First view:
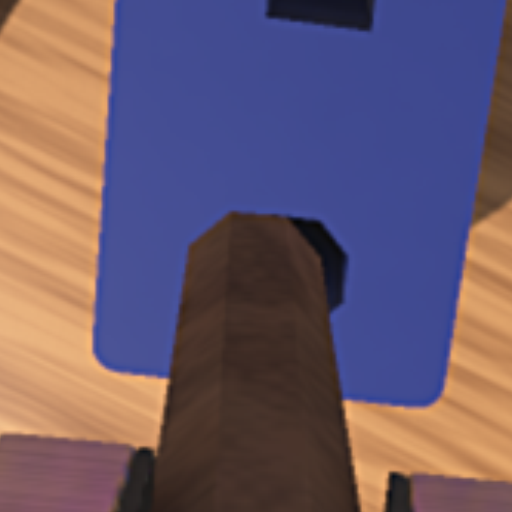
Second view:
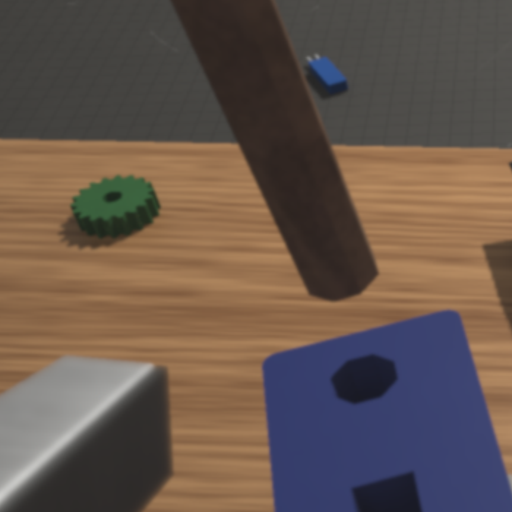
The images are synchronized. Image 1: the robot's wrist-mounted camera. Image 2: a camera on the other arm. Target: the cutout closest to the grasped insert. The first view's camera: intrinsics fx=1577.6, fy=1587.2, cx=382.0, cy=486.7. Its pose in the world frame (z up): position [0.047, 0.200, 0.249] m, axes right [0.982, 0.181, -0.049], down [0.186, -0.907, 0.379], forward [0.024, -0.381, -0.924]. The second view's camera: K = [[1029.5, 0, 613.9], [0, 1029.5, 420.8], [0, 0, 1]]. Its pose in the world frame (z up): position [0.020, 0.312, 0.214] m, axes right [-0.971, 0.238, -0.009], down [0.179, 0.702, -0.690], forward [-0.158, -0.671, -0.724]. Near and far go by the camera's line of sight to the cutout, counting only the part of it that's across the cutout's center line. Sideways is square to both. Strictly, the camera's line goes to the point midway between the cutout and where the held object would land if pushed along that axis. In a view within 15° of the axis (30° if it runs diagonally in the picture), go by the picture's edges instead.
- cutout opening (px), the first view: (290, 273)
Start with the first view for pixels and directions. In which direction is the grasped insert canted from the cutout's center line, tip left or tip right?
left
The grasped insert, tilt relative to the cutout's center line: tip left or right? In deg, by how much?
left, 2.9°
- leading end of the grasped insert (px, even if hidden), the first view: (252, 276)
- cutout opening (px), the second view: (363, 378)
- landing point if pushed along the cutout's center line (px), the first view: (266, 203)
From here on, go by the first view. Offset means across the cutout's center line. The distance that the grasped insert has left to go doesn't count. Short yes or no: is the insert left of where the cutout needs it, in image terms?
Yes
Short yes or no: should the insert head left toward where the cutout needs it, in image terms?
No
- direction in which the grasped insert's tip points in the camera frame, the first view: [-0.08, -0.38, 0.92]
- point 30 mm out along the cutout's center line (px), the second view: (322, 266)
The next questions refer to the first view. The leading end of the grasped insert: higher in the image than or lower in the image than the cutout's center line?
higher
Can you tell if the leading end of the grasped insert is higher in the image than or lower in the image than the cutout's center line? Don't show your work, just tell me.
higher
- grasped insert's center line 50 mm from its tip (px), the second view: (232, 19)
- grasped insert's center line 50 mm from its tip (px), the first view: (252, 461)
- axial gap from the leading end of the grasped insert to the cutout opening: 3.2 cm
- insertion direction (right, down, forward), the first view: [-0.03, -0.39, 0.92]
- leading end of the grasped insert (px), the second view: (343, 278)
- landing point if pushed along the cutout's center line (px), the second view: (386, 399)
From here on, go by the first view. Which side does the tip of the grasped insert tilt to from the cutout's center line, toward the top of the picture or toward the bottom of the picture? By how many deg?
down, 0.5°
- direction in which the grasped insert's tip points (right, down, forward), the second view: [0.12, 0.65, 0.75]
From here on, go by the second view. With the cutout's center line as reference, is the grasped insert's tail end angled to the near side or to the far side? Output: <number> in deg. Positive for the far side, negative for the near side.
-0.6
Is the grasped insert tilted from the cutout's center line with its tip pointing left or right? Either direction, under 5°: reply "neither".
neither
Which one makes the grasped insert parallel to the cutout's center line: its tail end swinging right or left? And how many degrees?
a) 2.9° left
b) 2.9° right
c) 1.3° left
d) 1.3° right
b
